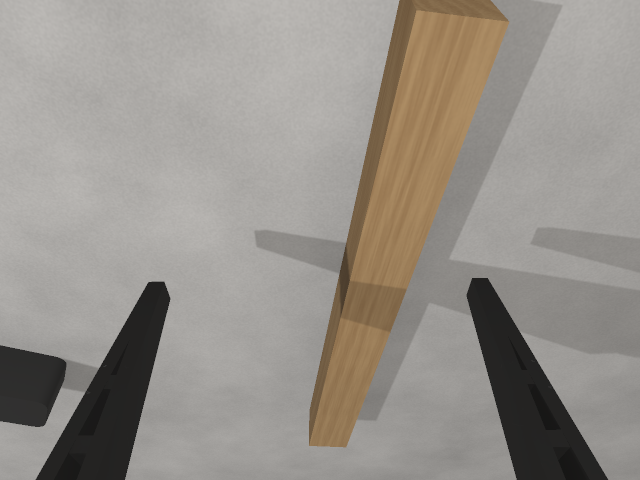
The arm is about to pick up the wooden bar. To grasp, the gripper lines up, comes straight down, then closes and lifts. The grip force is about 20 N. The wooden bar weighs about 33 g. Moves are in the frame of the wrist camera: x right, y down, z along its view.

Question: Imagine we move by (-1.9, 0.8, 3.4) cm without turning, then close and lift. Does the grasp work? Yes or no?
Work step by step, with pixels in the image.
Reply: Open fingertips: (142, 302) and (377, 299)
Their height above the table: 0.8 cm
Way in: a finger hits the wooden bar at (393, 313).
Answer: No
